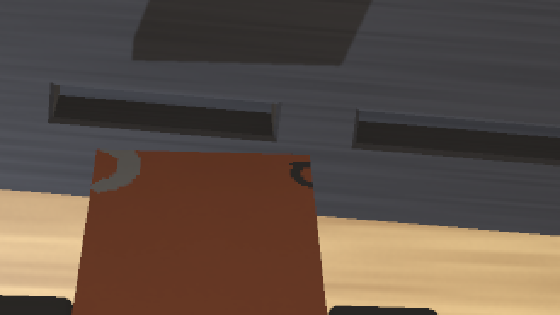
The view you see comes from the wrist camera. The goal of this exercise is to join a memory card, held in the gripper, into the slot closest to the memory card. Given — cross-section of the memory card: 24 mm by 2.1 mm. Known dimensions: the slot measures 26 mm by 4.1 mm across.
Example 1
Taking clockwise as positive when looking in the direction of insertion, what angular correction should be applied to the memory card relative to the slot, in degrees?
3°

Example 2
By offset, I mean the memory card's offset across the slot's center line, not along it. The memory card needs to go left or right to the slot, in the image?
Left

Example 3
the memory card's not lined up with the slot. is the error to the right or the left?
to the right

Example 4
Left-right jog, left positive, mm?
5 mm

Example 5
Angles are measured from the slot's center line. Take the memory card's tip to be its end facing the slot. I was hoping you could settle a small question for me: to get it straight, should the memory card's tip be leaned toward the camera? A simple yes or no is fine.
No

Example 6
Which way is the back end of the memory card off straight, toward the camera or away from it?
Away from the camera, by 7°.

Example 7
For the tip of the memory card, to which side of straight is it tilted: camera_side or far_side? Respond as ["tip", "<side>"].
["tip", "camera_side"]

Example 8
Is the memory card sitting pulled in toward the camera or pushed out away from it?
Pushed out away from the camera, 3 mm.
